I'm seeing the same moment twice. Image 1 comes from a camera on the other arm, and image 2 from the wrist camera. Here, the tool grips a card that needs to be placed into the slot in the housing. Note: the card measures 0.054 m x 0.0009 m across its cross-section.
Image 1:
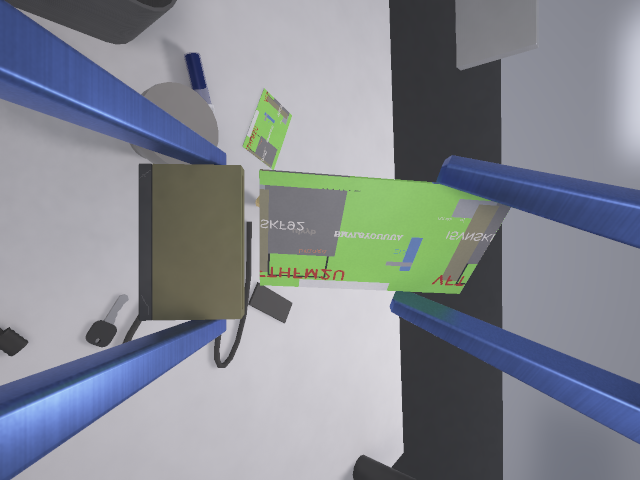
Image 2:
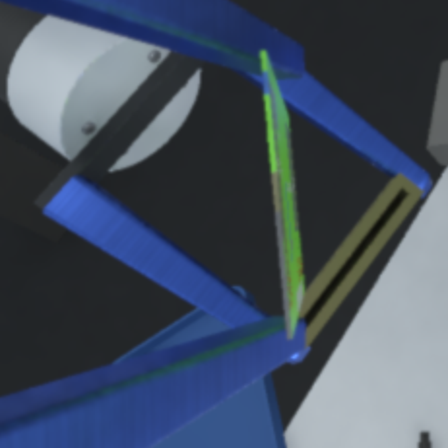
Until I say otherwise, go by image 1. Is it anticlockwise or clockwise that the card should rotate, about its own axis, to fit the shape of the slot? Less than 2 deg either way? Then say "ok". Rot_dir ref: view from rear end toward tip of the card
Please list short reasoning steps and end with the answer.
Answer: Across its tip, its midline runs from (259, 173) to (259, 282)
Matched to the slot, that would run from (263, 164) to (255, 306)
So it's rolled about 43° anticlockwise
Final answer: Clockwise
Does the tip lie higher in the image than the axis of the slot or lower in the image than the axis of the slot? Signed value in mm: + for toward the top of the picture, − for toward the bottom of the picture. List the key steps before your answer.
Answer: Tip at (259, 235), slot at (242, 242)
Gap along the axis ≈ 9.3 mm
Pushed straight in, it lands at (233, 235)
Its miss has a component of 6.8 px toward the top of the picture
Scale that way ≈ 2.55 px/mm
Offset = 6.8 / 2.55 = 2.7 mm
Final answer: 2.7
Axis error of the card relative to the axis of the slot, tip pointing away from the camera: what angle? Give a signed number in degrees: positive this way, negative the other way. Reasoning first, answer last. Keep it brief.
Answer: If it were straight, the card would be seen about 85° from end-on
It's seen about 86° from end-on
Its rear end leans 86 - 85 = 1° further from the camera, so its tip points nearer to the camera
Final answer: -1
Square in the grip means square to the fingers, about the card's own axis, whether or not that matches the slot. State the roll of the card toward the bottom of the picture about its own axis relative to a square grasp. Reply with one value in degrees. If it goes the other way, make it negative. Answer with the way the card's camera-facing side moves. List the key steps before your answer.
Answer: Across its tip, its midline runs from (259, 173) to (259, 282)
Square in the fingers, that would run from (259, 170) to (259, 286)
So it's rolled about 5° toward the bottom of the picture
Final answer: 5
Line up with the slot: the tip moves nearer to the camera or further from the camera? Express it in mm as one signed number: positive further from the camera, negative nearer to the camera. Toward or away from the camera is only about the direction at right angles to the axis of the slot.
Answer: 25.2
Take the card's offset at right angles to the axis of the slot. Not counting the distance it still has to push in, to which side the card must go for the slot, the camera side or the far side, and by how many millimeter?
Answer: To the far side, 25.2 mm.
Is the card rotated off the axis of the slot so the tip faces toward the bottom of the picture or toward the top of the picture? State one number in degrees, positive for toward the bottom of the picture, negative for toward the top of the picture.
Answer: -3
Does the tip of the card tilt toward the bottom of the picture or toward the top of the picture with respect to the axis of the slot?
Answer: Up
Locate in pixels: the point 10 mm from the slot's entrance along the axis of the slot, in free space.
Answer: (266, 242)
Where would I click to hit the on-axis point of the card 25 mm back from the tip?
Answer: (328, 239)
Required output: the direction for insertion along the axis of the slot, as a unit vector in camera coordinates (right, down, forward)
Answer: [-1.00, 0.00, -0.08]
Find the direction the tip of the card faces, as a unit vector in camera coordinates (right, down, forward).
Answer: [-0.99, -0.06, -0.10]
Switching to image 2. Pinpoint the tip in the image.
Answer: (294, 203)
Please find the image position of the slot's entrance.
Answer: (354, 258)
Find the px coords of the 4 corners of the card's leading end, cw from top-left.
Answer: (285, 120), (288, 120), (304, 286), (301, 286)
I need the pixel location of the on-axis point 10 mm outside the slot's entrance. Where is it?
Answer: (355, 258)
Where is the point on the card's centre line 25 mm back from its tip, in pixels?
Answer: (291, 201)
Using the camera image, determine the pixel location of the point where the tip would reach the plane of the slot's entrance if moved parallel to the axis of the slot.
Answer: (295, 205)
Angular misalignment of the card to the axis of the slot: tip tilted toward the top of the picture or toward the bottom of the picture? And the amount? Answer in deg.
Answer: 3 deg up
